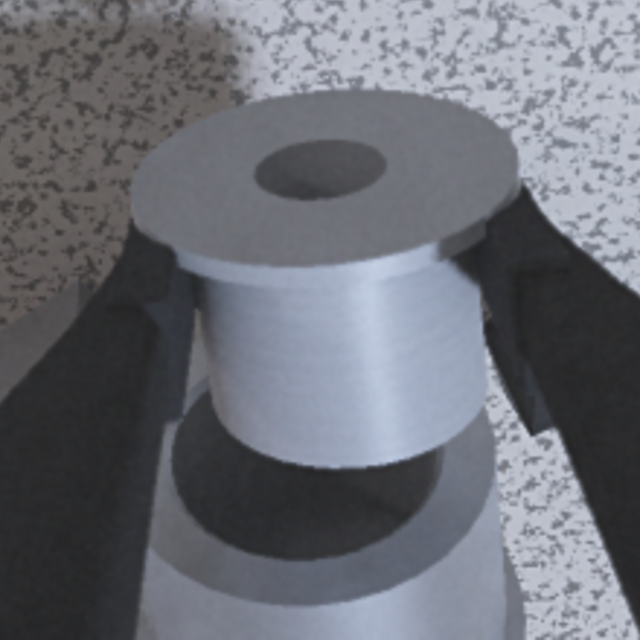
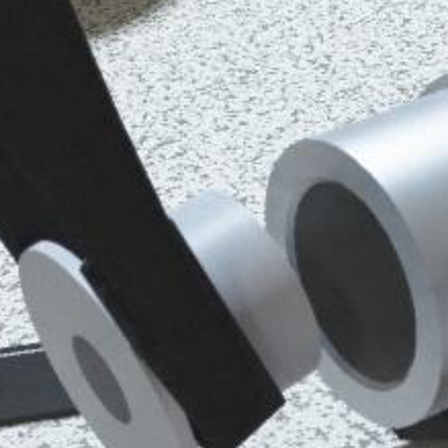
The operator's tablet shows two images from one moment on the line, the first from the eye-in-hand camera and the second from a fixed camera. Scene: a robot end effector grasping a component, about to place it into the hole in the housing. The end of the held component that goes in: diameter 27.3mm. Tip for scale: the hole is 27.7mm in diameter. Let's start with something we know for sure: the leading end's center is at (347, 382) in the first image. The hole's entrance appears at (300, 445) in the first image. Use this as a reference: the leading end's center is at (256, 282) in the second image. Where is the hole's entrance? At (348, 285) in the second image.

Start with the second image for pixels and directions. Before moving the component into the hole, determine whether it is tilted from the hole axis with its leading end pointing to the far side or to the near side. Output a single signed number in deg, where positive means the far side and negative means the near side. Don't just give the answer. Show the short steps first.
If it were straight, the component would be seen about 64° from end-on
It's seen about 70° from end-on
Its rear end leans 70 - 64 = 6° to the far side, so its leading end points to the near side
Answer: -6
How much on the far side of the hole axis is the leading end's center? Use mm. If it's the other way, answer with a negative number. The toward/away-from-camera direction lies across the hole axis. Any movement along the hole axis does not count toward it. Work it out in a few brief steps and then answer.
The second image: leading end at (256, 282), hole at (348, 285)
The first image: leading end at (347, 382), hole at (300, 445)
Let g be the gap along the axis, d the offset away from the second image's camera, and s the offset downward in the second image
s ≈ -4.7 mm
In the second image it looks 10.9 mm out along the axis: 0.88 g + 0.48 d + 0.01 s = 10.9
In the first image it looks 5.6 mm across the axis (right is positive): 0.86 d - 0.51 s = 5.6
Solving: g = 10.4 mm, d = 3.7 mm
Answer: 3.7
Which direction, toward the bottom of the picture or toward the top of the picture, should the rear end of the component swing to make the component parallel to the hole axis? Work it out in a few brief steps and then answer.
Leading end at (256, 282)
20 mm back along its center line: (127, 363)
If it were straight, that would be at (120, 336)
The difference has a component of 27.9 px toward the bottom of the picture
At about 8.12 px/mm, that's 27.9 / 8.12 = 3.4 mm
Its rear end leans asin(3.4 / 20) = 10° that way, so its leading end points toward the top of the picture
Answer: Up
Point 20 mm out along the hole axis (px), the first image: (279, 302)
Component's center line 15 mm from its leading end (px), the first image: (330, 250)
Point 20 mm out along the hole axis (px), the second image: (217, 338)
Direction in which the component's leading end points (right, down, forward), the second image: [0.76, -0.47, 0.45]
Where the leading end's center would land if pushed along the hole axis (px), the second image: (322, 256)
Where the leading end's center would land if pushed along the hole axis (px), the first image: (356, 455)
